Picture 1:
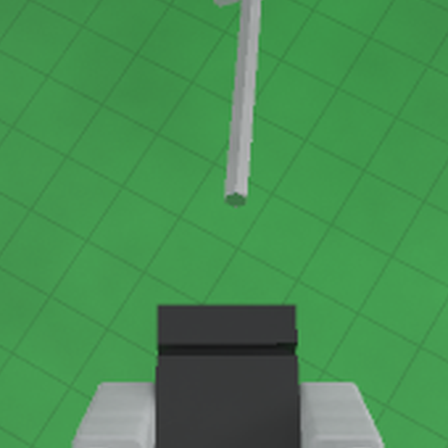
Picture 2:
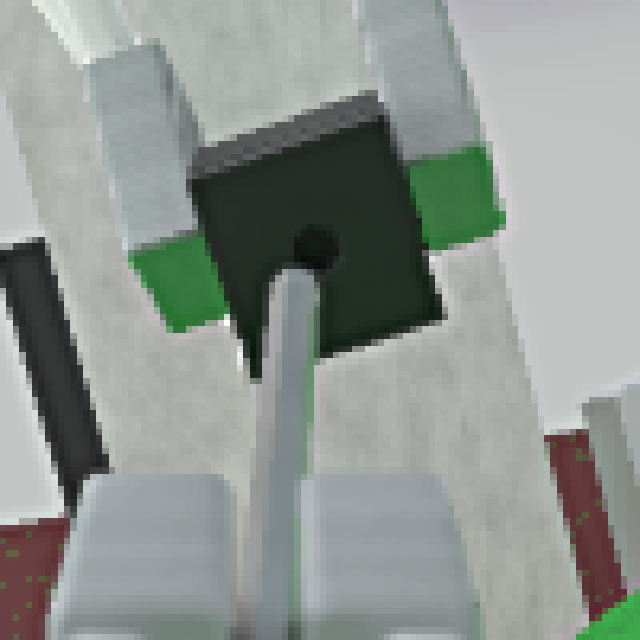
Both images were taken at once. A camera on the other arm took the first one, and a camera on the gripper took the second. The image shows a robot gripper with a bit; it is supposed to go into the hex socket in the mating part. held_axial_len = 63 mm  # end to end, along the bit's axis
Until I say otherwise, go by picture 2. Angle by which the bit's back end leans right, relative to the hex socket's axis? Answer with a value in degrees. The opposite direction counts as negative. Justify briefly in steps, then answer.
Leading end at x=295, y=288
50 mm back along its center line: x=270, y=596
If it were straight, that would be at x=294, y=454
The difference has a component of 23.0 px left
At about 17.96 px/mm, that's 23.0 / 17.96 = 1.3 mm
Its back end leans asin(1.3 / 50) = 1° that way, so its leading end points right
So: -1
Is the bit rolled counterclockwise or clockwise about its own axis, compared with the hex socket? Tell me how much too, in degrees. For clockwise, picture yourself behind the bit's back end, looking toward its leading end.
Can't tell exactly from this view: somewhere between 9 deg clockwise and 26 deg counterclockwise. A closer look or another angle would help.
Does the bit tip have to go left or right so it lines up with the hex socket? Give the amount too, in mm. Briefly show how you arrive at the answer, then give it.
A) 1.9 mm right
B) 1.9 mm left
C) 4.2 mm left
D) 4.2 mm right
Leading end at x=295, y=288, hex socket at x=317, y=251
Gap along the axis ≈ 20.6 mm
Pushed straight in, it lands at x=295, y=243
Its miss has a component of 21.8 px left
Scale that way ≈ 11.71 px/mm
Offset = 21.8 / 11.71 = 1.9 mm
So: A
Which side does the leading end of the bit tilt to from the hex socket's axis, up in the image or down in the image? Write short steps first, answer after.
Leading end at x=295, y=288
50 mm back along its center line: x=270, y=596
If it were straight, that would be at x=294, y=454
The difference has a component of 146.2 px down in the image
At about 17.22 px/mm, that's 146.2 / 17.22 = 8.5 mm
Its back end leans asin(8.5 / 50) = 10° that way, so its leading end points up in the image
So: up
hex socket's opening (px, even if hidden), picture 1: x=225, y=335
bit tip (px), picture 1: x=235, y=200
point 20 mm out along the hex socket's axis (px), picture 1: x=224, y=208
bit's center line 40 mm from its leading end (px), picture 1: x=250, y=14
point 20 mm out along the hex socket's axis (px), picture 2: x=319, y=294
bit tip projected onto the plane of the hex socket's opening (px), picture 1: x=237, y=331
